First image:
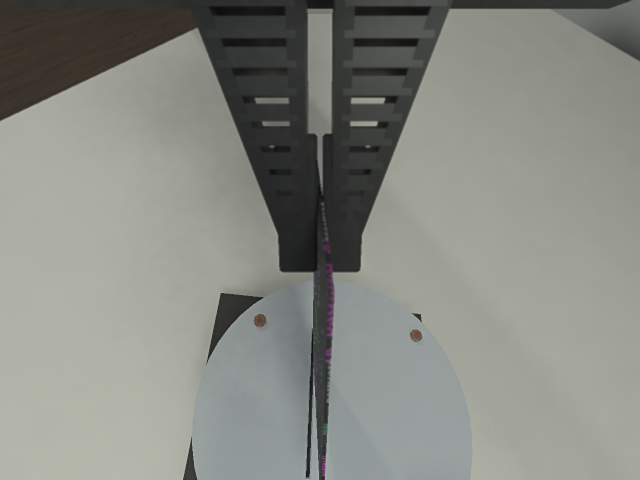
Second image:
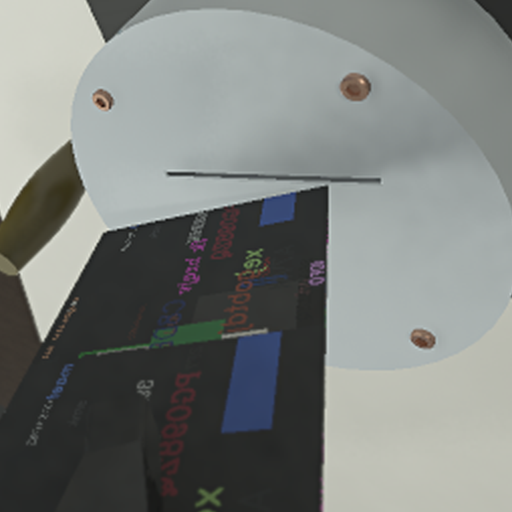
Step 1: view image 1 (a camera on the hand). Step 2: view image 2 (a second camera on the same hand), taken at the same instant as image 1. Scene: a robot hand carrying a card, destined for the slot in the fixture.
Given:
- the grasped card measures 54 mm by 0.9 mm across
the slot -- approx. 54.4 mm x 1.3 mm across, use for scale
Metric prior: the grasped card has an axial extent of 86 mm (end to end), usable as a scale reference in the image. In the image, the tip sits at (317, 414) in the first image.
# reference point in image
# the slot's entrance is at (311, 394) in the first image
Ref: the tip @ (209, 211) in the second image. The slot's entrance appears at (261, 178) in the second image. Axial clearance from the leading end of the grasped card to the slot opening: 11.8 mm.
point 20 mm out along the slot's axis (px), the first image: (321, 384)
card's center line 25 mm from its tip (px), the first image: (318, 372)
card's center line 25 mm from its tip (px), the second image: (189, 273)
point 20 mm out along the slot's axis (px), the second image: (224, 237)
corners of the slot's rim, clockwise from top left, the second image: (169, 172), (374, 179), (375, 184), (170, 176)
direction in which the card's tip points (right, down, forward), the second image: [0.25, -0.43, 0.87]
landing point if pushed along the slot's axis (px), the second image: (231, 178)
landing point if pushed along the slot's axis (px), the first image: (311, 418)
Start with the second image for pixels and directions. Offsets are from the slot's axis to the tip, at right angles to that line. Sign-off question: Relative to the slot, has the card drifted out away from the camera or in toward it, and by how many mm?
Out away from the camera, 5.9 mm
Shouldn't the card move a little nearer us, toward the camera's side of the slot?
Yes
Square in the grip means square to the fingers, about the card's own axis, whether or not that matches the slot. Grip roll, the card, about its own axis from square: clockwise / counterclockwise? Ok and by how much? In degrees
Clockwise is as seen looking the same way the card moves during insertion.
3° counterclockwise
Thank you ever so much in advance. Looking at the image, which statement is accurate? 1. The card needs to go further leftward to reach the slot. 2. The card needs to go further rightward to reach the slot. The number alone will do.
2
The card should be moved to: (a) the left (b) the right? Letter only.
b
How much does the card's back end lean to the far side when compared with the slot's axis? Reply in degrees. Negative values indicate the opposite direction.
-22
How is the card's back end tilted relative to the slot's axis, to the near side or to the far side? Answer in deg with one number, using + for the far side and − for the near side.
-22
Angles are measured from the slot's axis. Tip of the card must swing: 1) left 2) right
2
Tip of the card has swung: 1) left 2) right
1
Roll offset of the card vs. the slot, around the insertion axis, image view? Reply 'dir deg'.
ccw 3
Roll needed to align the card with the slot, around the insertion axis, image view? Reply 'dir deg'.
cw 3
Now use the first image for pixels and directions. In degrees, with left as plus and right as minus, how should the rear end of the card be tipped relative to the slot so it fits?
-10°
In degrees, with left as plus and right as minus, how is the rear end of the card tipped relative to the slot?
+10°
